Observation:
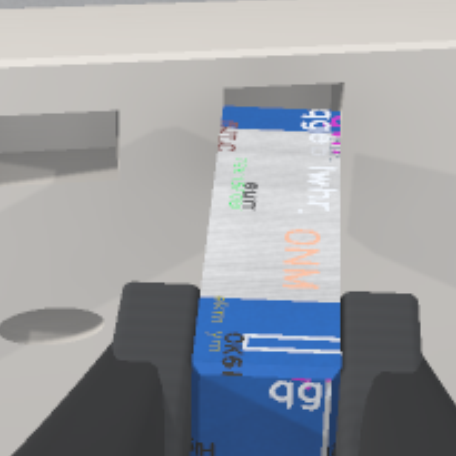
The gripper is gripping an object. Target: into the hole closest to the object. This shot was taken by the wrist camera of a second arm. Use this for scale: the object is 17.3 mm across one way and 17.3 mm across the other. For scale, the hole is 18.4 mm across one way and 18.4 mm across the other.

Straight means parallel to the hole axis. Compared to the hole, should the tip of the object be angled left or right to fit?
Left.
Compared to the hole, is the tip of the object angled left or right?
Right.
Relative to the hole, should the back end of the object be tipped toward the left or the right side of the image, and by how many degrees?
Toward the right side, 10 degrees
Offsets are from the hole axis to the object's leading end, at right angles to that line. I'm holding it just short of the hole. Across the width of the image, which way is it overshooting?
To the left.
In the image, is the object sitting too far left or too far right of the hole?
Left
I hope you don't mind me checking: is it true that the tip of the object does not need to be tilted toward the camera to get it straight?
No
